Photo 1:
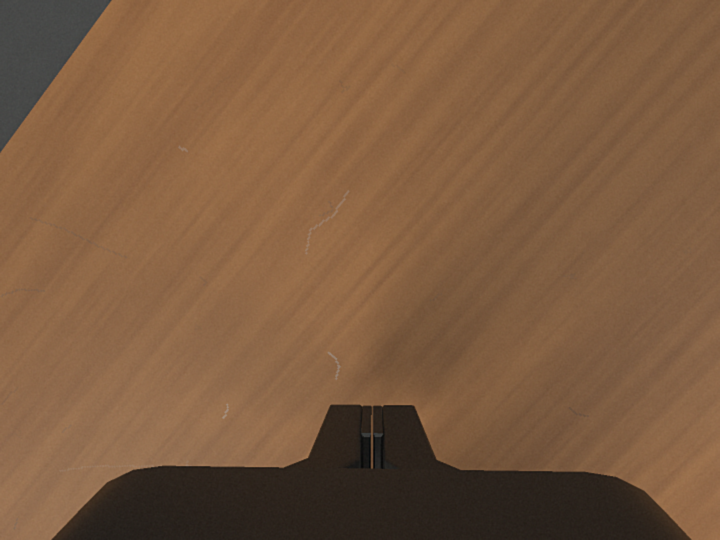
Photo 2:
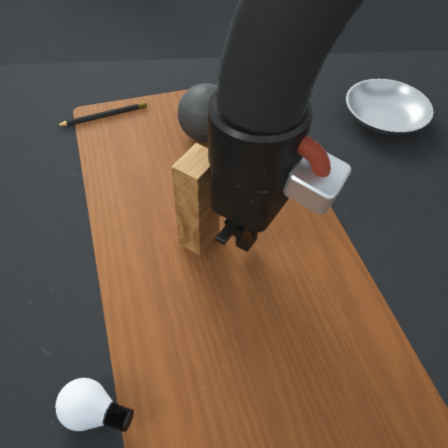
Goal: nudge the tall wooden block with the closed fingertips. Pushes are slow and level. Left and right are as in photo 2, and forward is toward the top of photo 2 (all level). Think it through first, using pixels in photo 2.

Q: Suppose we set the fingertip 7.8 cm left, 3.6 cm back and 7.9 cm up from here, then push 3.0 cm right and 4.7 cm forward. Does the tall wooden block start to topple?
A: Center of mass: (198, 202)
Path: (155, 218) to (195, 176)
The push is 9.0 cm up, and the edge of the base is 1.7 cm past the center of mass.
Tipping takes table friction over about 0.2, and most tables have more.
Answer: Yes
